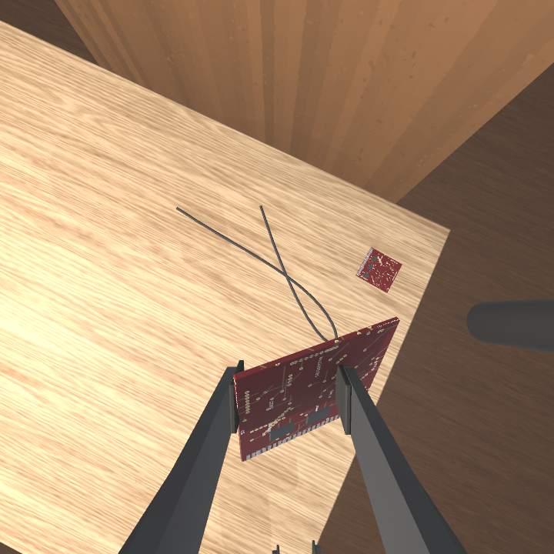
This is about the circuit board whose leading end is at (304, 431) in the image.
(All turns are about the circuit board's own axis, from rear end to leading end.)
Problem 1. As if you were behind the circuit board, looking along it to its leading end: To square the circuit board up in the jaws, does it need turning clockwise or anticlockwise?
Clockwise
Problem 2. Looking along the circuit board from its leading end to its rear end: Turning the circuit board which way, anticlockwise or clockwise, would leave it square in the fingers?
Anticlockwise
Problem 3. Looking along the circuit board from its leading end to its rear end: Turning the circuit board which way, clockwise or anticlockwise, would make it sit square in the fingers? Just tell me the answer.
Anticlockwise
